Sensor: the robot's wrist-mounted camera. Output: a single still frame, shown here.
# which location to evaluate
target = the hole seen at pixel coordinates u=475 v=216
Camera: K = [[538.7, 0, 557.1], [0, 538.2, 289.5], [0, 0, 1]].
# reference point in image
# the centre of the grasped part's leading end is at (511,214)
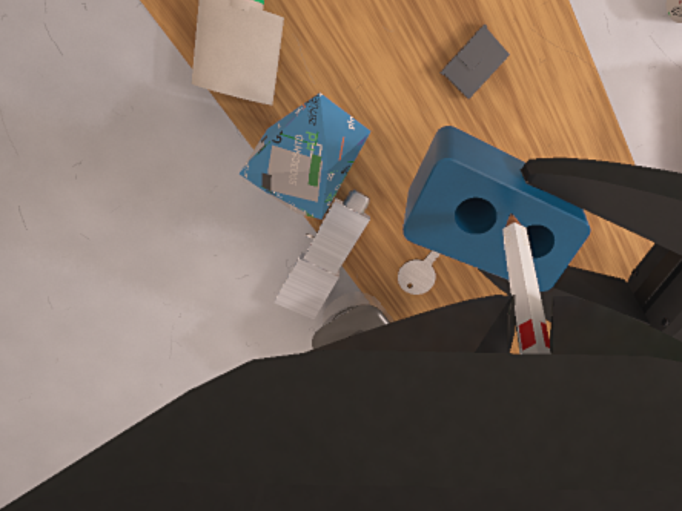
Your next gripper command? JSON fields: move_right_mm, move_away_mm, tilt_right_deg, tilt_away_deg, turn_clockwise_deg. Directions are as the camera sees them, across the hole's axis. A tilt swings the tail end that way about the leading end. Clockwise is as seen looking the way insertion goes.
{"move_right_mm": -14.9, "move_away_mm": 0.5, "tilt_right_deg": 0, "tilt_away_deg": 2, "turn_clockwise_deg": 0}
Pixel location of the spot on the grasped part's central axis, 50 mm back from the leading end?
(522,280)
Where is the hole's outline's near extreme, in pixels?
(473,197)
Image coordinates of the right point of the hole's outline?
(496,214)
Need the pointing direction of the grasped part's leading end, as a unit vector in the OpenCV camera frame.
[-0.15, -0.58, 0.80]
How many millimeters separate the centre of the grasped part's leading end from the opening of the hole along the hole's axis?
1.9 mm
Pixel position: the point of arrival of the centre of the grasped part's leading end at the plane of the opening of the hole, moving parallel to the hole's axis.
(510,211)
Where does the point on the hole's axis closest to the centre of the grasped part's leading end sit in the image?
(476,218)
